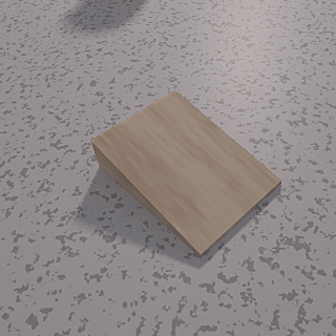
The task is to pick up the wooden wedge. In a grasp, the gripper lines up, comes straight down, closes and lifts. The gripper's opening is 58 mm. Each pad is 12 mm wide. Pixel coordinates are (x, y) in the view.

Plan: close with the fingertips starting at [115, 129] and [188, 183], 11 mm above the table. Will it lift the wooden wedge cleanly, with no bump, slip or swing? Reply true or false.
false
